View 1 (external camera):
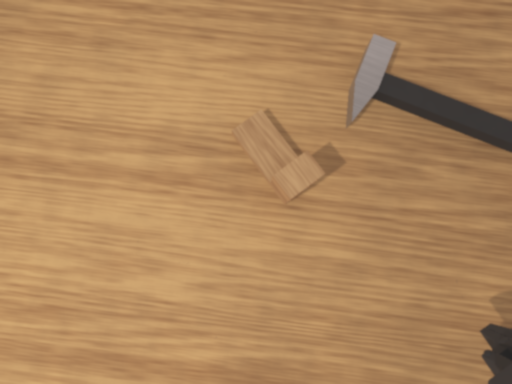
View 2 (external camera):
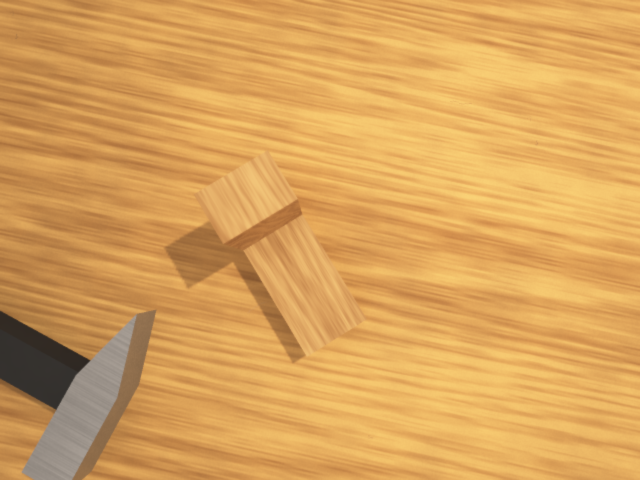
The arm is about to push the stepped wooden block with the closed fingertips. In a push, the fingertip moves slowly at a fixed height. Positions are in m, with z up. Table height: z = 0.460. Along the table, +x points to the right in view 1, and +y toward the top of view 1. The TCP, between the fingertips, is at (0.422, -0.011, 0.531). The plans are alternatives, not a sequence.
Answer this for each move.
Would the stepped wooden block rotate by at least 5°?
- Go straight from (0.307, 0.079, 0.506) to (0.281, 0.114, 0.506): No.
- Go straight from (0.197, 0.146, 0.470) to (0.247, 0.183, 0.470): Yes.
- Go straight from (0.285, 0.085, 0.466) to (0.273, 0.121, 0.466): No.
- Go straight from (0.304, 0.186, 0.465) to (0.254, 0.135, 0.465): Yes.
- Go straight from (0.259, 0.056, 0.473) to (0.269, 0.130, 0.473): Yes.
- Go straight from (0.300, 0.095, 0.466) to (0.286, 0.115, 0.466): No.
